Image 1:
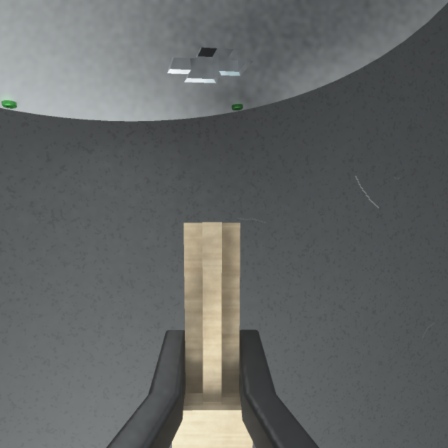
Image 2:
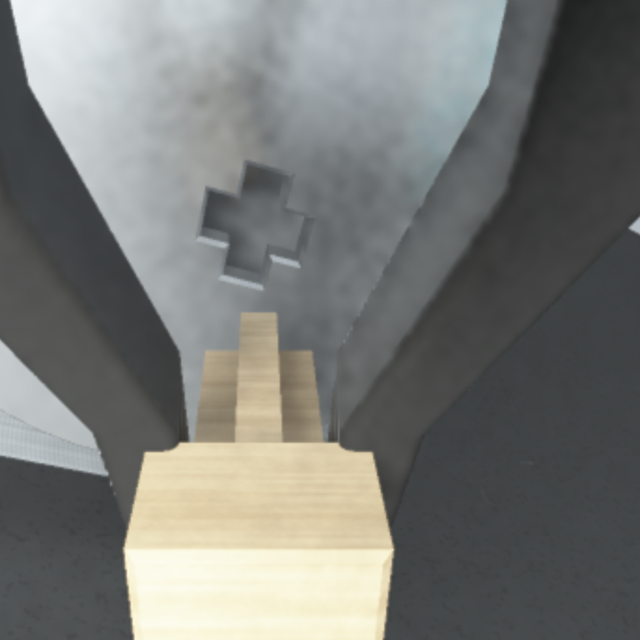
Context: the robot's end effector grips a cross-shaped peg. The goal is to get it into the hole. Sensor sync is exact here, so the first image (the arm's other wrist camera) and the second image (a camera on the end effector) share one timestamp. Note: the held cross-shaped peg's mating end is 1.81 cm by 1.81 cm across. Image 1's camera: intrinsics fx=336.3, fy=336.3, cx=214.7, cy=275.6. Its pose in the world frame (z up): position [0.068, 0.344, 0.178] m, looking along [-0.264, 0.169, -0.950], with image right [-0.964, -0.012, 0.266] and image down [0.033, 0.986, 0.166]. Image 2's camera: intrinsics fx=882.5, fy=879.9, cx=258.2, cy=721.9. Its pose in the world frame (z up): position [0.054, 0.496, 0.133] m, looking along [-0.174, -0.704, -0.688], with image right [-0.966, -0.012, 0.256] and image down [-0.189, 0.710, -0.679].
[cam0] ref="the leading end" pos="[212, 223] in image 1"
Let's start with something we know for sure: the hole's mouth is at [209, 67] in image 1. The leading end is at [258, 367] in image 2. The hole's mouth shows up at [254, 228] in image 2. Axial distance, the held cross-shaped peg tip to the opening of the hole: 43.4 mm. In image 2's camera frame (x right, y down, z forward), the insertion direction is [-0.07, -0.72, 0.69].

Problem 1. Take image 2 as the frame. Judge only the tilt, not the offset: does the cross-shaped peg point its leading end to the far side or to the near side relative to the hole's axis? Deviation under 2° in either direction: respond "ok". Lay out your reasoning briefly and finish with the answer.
If it were straight, the cross-shaped peg would be seen about 25° from end-on
It's seen about 20° from end-on
Its rear end leans 25 - 20 = 5° to the near side, so its leading end points to the far side
So: Far side
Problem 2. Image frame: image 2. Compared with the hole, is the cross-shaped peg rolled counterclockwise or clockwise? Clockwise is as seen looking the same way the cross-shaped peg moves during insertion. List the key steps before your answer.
Across its leading end, its midline runs from [206, 367] to [311, 367]
Matched to the hole, that would run from [207, 354] to [308, 381]
So it's rolled about 15° counterclockwise
So: Counterclockwise
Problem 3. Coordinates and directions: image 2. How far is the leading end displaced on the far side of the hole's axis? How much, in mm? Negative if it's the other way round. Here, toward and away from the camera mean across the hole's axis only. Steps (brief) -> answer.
Image 2: leading end at [258, 367], hole at [254, 228]
Image 1: leading end at [212, 223], hole at [209, 67]
Let g be the gap along the axis, d the offset away from image 2's camera, and s the offset to the right in image 2
s ≈ -3.6 mm
In image 2 it looks 20.7 mm out along the axis: 0.3 g + 0.95 d + 0.03 s = 20.7
In image 1 it looks 43.6 mm out along the axis: 0.93 g + 0.35 d - 0.05 s = 43.6
Solving: g = 43.6 mm, d = 8.1 mm
So: +8.1
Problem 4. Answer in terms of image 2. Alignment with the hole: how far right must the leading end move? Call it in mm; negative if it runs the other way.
+3.6
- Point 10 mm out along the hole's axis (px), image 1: [211, 105]
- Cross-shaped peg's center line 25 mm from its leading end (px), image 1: [212, 298]
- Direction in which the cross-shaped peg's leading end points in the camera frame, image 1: [0.00, -0.99, -0.11]
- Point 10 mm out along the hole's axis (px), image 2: [258, 245]
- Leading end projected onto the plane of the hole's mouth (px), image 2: [244, 274]
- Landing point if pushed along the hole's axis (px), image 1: [202, 79]
